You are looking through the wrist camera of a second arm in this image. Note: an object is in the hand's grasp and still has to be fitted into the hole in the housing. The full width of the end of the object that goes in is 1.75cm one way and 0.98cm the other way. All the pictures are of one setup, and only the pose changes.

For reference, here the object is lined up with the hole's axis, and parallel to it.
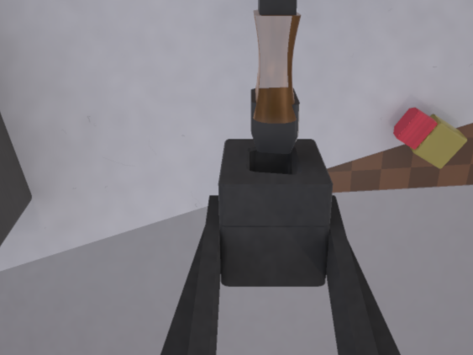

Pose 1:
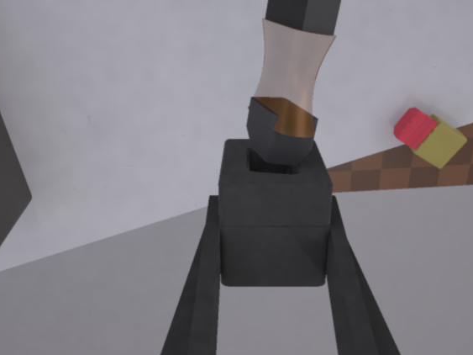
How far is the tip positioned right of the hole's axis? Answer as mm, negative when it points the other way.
0.0

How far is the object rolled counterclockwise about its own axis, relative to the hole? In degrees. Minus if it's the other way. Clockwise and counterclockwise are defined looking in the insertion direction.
+20.7

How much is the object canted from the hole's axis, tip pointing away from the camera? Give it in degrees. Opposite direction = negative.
-0.6

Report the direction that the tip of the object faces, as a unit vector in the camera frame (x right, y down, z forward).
[-0.16, 0.90, 0.39]

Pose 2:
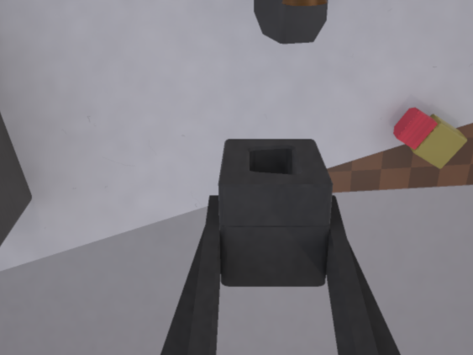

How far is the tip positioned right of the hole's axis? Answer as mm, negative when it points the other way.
+2.3

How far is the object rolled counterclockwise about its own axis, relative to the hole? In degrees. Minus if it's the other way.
+21.7

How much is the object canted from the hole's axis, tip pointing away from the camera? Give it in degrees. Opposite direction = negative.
+7.6

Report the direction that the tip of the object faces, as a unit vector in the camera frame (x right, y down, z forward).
[0.01, 0.85, 0.52]

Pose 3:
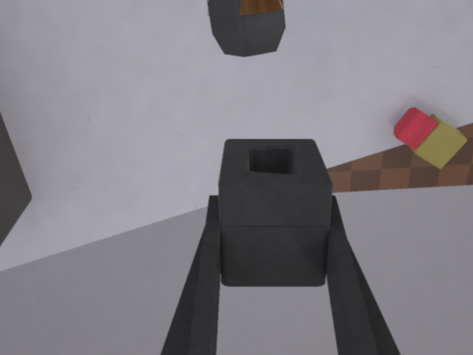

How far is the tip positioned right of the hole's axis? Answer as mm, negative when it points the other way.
-5.5

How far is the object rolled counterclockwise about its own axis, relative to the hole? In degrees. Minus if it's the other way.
+28.6

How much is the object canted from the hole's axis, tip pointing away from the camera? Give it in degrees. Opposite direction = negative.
+0.6

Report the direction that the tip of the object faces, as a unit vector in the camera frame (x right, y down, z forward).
[0.13, 0.90, 0.40]

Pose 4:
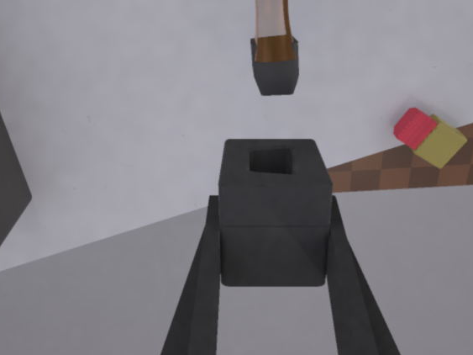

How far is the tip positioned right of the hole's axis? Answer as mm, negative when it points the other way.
+0.4

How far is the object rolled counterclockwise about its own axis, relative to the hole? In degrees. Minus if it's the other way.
+1.1

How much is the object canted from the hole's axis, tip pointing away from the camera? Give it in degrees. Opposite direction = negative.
+0.3

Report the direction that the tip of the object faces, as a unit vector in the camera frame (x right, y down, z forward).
[0.08, 0.91, 0.40]

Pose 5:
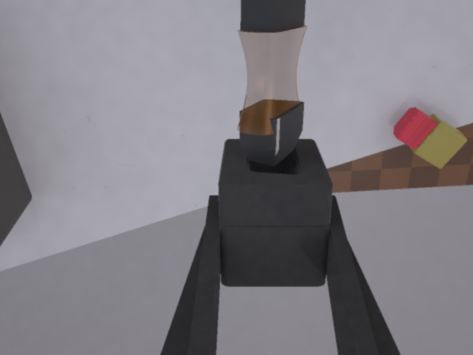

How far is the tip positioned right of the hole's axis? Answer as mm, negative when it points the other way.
-0.5

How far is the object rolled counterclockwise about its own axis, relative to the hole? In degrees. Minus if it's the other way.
-24.9

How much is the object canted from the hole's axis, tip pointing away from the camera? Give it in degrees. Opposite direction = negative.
0.0

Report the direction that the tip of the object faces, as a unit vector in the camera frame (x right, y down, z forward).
[-0.01, 0.92, 0.40]

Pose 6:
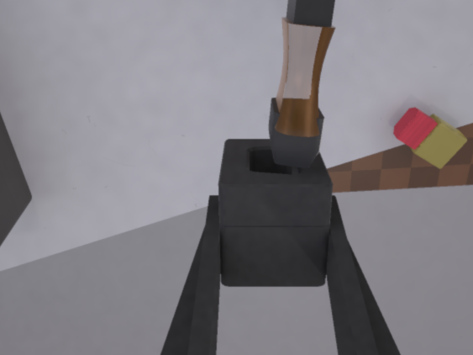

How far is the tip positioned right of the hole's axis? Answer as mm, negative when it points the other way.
+3.7

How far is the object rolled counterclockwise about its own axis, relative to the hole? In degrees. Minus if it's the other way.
0.0

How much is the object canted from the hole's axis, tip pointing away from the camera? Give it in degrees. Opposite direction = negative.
-0.8

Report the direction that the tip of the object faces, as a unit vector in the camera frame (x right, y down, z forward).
[-0.09, 0.92, 0.39]

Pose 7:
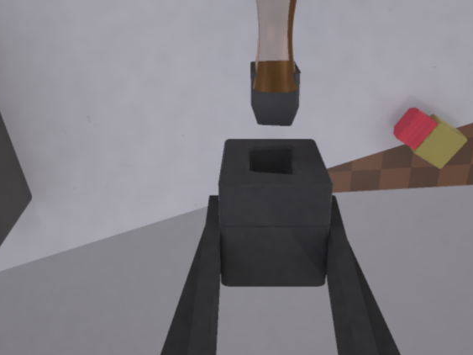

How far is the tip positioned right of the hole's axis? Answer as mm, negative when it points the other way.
0.0

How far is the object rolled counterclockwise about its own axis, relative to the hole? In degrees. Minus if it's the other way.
0.0

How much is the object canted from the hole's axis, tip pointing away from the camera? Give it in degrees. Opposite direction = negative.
0.0

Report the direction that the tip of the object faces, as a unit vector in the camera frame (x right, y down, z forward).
[0.01, 0.92, 0.40]
